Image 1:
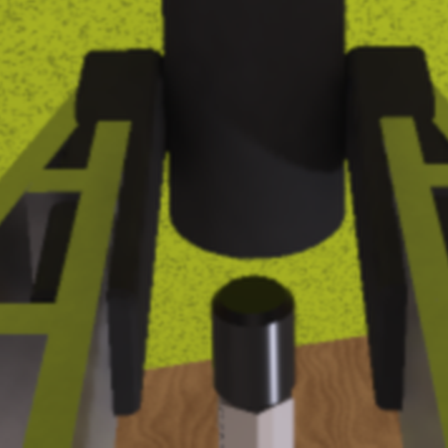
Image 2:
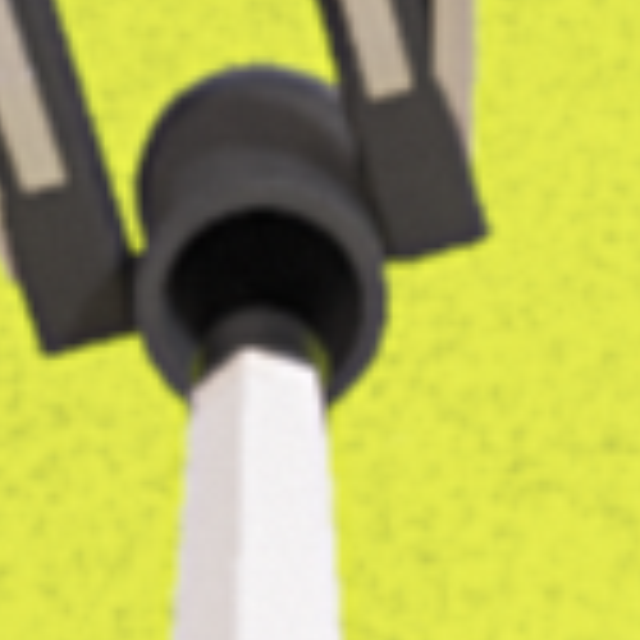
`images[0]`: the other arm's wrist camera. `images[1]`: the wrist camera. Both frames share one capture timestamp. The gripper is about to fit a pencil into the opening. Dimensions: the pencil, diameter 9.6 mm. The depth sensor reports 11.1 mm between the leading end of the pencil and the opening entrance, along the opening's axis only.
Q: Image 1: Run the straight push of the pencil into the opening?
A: Yes. It's lined up and straight, so guide it straight in.
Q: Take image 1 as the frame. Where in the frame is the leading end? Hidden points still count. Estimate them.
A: (252, 293)
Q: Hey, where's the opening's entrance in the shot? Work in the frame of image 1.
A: (257, 212)
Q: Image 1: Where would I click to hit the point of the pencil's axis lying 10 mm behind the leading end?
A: (254, 372)
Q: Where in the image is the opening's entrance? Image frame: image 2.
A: (262, 306)
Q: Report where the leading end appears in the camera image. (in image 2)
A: (259, 372)
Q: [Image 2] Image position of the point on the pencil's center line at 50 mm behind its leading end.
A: (258, 596)
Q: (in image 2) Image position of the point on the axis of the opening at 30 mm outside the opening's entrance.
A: (263, 414)
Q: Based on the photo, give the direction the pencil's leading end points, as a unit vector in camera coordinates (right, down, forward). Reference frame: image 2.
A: [-0.03, -0.24, 0.97]
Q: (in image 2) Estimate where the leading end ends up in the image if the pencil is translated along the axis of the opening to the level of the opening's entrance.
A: (259, 334)
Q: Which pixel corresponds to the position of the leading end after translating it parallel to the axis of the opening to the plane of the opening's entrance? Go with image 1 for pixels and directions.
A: (250, 203)
